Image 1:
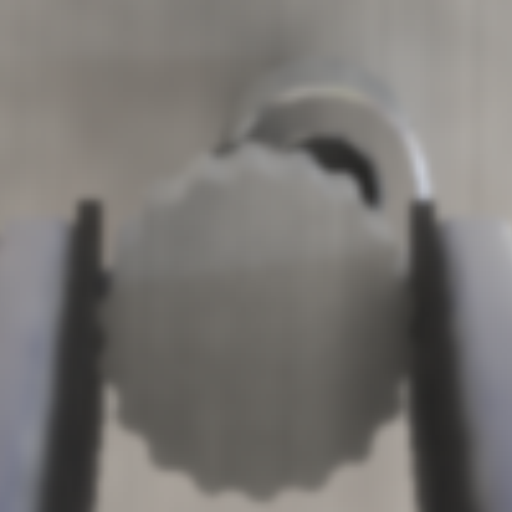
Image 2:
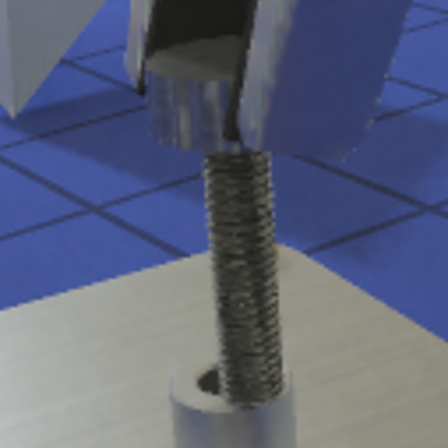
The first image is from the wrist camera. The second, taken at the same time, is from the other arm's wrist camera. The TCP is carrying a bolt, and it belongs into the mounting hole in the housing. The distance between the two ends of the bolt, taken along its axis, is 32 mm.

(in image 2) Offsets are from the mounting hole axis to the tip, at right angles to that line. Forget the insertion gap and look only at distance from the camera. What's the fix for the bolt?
Move it away from the camera.
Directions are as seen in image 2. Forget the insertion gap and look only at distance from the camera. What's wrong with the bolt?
Too close to the camera.
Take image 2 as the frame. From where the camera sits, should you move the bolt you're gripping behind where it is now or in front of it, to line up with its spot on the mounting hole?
Behind
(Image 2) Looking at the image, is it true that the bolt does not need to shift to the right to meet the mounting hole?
Yes
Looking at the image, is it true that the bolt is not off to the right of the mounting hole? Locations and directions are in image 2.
No
